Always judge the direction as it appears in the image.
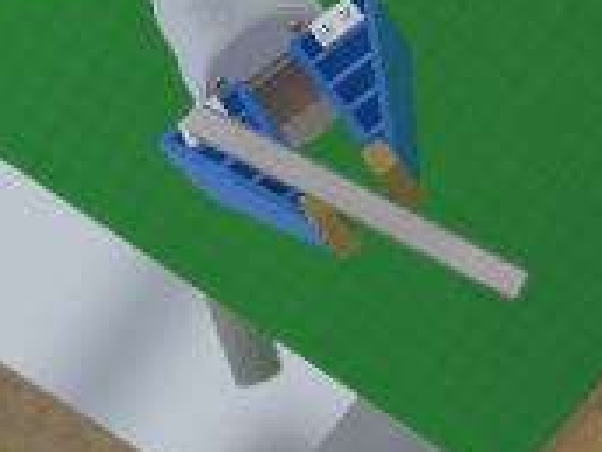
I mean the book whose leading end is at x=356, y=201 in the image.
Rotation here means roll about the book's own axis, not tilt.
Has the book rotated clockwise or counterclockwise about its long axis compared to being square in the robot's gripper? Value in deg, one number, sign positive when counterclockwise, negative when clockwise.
25.9

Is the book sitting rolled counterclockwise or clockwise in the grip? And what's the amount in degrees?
25.9° counterclockwise

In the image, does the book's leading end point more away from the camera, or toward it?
Toward
